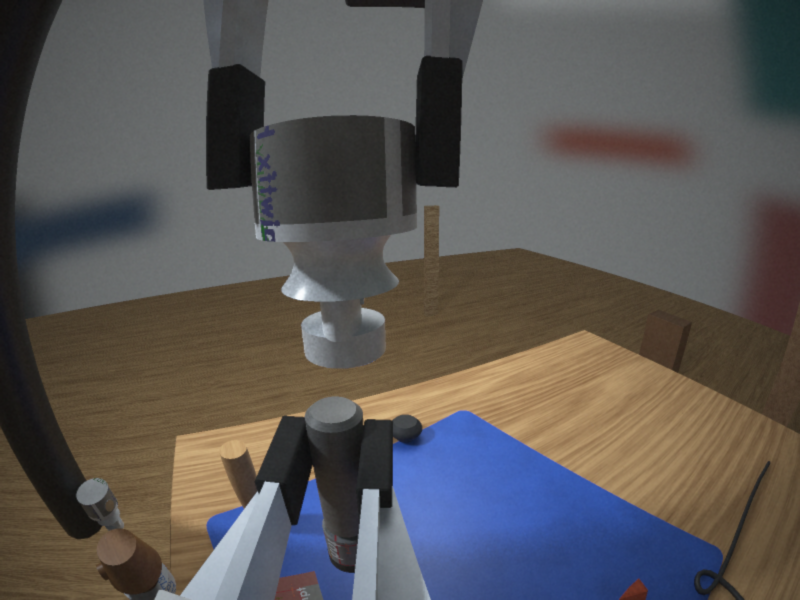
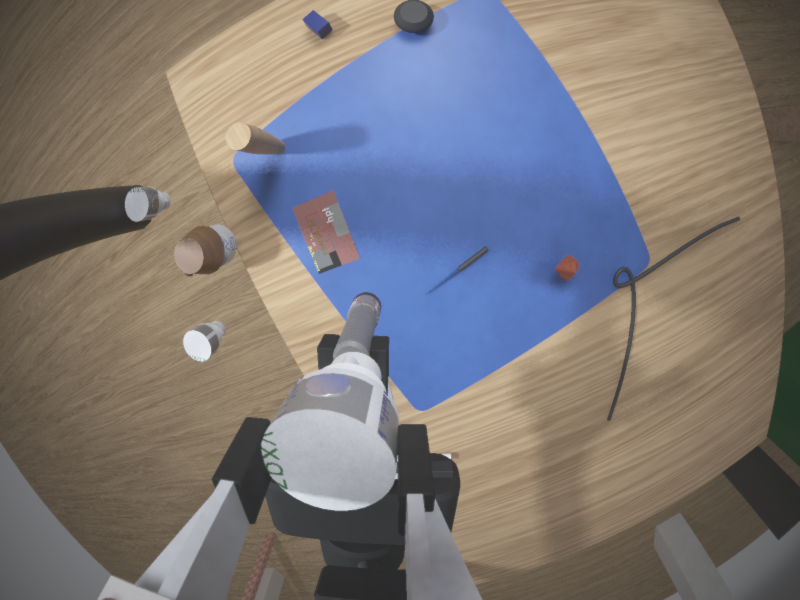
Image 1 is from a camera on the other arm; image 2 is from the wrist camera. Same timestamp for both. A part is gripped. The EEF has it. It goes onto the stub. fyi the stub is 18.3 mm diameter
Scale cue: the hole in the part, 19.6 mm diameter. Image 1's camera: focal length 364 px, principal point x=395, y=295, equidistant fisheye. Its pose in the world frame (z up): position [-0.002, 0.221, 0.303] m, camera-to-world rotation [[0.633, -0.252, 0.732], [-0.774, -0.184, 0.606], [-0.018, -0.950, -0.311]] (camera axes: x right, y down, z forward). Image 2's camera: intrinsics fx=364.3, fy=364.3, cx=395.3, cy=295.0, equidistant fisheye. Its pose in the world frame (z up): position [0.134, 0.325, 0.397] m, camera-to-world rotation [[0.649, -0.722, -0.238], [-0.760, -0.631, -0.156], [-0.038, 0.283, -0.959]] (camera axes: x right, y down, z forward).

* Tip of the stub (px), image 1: x=333, y=409
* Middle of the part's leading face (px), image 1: x=345, y=349
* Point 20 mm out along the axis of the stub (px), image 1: x=327, y=351
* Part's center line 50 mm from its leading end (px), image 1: x=333, y=169
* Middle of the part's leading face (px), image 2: x=355, y=375
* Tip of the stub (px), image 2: x=350, y=359
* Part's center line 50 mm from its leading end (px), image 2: x=332, y=446
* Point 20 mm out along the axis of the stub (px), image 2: x=344, y=378
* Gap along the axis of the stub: 19.8 mm
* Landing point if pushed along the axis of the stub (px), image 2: x=360, y=356
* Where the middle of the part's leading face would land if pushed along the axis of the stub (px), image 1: x=349, y=406

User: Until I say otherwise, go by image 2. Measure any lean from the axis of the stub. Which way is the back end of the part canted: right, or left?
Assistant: It's canted left.

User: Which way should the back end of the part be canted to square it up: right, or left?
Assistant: It should be canted right.

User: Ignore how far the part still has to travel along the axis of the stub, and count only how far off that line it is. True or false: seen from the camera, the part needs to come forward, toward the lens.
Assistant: False

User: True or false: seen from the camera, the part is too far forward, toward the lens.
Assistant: True
